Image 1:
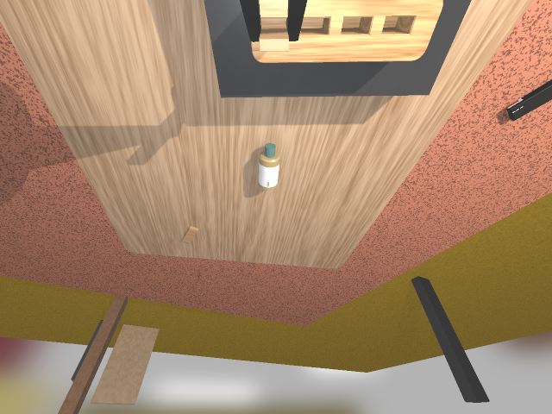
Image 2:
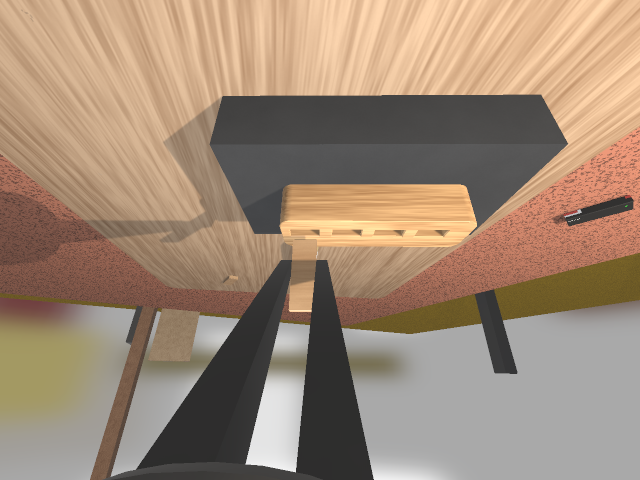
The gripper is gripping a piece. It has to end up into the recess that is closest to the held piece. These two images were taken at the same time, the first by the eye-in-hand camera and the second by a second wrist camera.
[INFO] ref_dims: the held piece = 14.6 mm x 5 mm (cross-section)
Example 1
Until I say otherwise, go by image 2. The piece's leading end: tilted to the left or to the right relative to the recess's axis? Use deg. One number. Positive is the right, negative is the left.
0

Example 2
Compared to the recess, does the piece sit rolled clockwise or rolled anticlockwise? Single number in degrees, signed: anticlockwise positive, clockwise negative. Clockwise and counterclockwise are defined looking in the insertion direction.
0

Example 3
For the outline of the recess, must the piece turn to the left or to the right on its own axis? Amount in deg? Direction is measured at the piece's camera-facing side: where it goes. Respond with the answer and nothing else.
0°

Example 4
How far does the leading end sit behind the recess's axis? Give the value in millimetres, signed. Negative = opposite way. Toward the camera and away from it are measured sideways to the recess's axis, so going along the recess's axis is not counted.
0.5

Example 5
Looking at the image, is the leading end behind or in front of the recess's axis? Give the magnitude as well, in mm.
Behind, 0.5 mm
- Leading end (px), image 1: (274, 29)
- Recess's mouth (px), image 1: (273, 27)
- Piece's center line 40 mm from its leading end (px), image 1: (274, 43)
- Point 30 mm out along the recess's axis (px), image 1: (273, 36)
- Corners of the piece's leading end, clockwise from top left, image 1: (262, 24), (285, 24), (285, 34), (262, 35)
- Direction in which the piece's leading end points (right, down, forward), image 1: [0.00, -0.72, 0.70]
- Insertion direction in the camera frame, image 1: [0.00, -0.72, 0.70]
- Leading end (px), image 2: (305, 241)
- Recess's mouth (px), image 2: (304, 233)
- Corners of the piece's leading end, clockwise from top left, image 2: (293, 239), (316, 239), (316, 243), (293, 242)
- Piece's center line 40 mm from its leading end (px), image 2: (302, 305)
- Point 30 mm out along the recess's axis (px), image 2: (302, 278)
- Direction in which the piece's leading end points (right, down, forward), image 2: [0.01, -0.90, 0.45]
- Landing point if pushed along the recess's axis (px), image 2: (305, 233)
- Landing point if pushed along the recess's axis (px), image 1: (274, 28)
